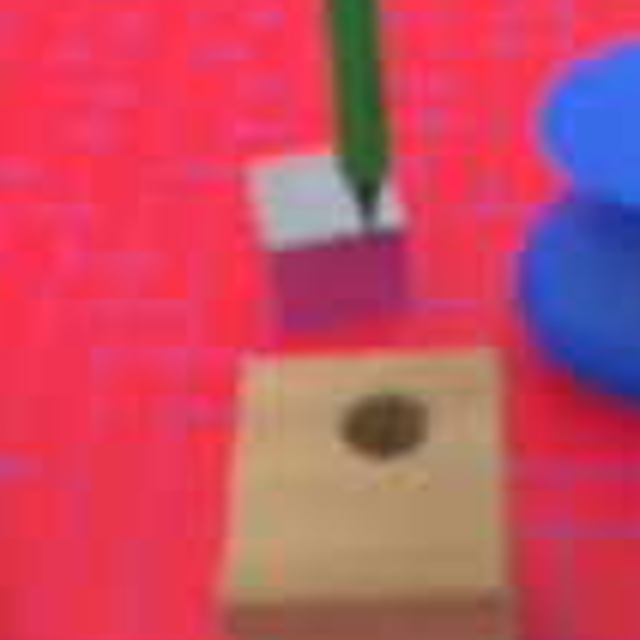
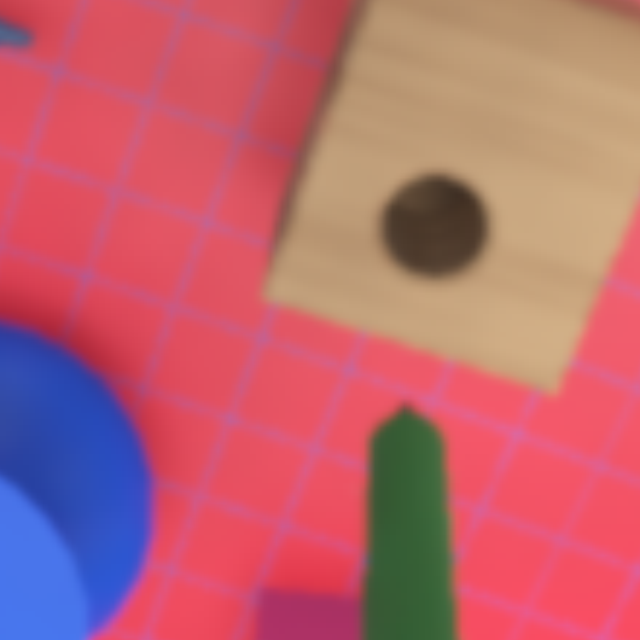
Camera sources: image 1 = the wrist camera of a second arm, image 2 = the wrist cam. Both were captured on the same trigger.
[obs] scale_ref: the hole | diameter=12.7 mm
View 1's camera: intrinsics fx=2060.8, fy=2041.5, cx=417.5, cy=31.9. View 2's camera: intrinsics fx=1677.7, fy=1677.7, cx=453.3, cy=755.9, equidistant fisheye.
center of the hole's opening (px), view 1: (385, 422)
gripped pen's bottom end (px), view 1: (370, 231)
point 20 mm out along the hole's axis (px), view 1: (374, 318)
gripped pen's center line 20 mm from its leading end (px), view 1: (360, 114)
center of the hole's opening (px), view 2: (435, 228)
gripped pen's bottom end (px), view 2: (406, 404)
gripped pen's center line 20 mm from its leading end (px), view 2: (407, 485)
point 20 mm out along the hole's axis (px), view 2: (443, 276)
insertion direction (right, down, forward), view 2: [-0.05, -0.54, 0.84]
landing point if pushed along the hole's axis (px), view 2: (401, 332)
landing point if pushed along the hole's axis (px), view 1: (382, 357)
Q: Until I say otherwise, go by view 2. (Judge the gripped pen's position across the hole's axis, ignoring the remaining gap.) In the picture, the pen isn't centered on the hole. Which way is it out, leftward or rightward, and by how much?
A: Leftward, 5.3 mm
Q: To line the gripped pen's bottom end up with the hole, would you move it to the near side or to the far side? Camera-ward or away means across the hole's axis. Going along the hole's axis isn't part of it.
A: near side
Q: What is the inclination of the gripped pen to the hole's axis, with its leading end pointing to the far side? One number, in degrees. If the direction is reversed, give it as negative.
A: -2
